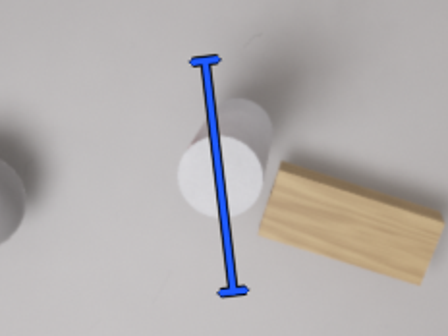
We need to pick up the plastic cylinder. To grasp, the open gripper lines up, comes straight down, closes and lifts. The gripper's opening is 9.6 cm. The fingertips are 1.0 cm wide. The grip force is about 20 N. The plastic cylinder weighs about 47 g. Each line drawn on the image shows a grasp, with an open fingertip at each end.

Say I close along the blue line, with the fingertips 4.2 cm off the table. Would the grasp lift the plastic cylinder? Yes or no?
Yes
